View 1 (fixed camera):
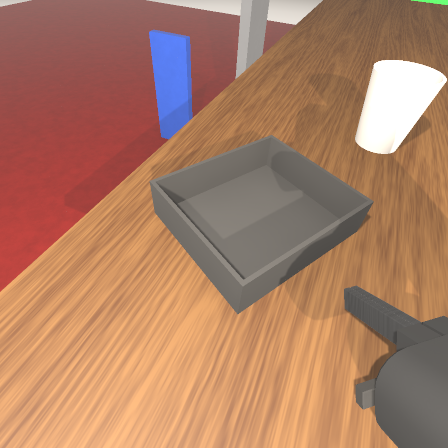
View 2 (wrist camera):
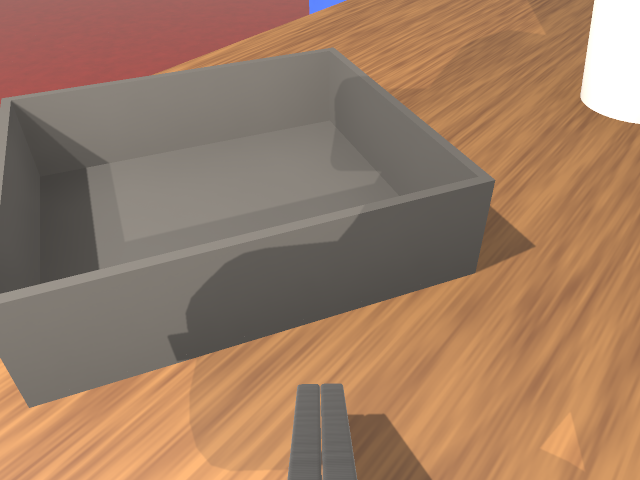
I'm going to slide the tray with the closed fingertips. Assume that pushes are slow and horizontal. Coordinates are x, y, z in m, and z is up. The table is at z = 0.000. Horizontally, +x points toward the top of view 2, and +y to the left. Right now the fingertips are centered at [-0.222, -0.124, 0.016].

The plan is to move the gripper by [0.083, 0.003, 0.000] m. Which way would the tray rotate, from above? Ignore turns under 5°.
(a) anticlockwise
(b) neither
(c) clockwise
a

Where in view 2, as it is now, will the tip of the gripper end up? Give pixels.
[313, 228]

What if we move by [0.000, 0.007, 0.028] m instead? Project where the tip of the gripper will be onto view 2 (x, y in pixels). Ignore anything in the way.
[290, 347]

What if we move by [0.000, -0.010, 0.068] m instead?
[369, 206]
